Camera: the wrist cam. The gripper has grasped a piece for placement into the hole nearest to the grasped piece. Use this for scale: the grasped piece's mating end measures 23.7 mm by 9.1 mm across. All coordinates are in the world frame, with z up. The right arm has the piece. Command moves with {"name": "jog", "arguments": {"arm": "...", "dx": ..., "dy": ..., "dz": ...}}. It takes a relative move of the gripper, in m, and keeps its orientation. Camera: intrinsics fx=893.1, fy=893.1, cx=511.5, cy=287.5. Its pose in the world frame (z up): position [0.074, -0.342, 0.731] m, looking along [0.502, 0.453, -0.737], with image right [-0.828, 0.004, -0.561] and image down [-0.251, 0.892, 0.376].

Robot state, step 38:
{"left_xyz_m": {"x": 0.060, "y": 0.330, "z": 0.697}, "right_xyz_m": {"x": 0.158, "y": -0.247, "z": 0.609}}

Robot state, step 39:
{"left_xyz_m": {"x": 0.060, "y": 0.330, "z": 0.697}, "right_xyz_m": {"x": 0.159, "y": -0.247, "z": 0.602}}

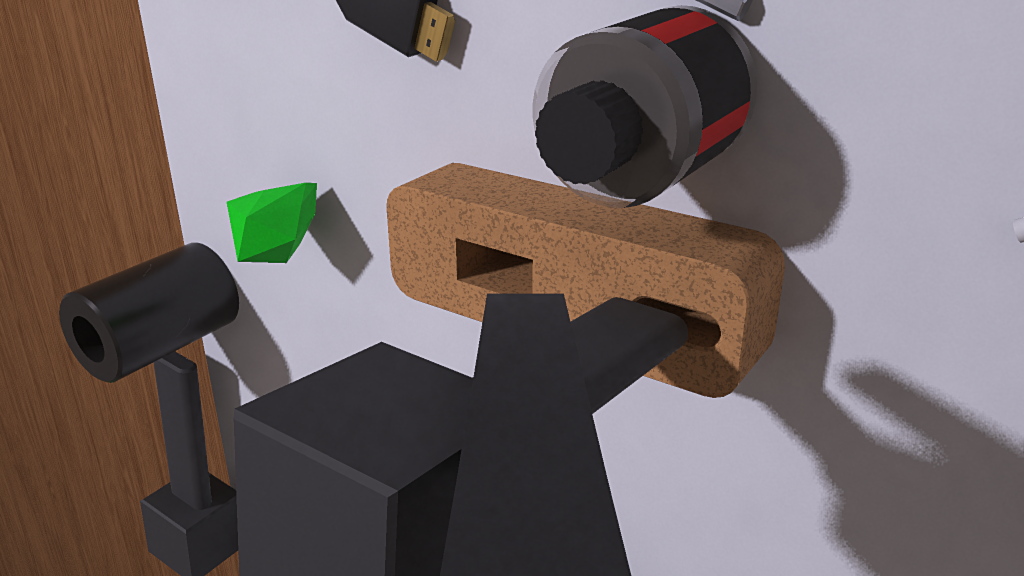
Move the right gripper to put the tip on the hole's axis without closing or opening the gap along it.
{"name": "jog", "arguments": {"arm": "right", "dx": -0.007, "dy": -0.001, "dz": 0.000}}

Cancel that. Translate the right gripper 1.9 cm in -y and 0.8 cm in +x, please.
{"name": "jog", "arguments": {"arm": "right", "dx": 0.008, "dy": -0.019, "dz": 0.000}}

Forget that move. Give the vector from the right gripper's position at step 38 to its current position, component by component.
{"x": 0.001, "y": 0.000, "z": -0.007}
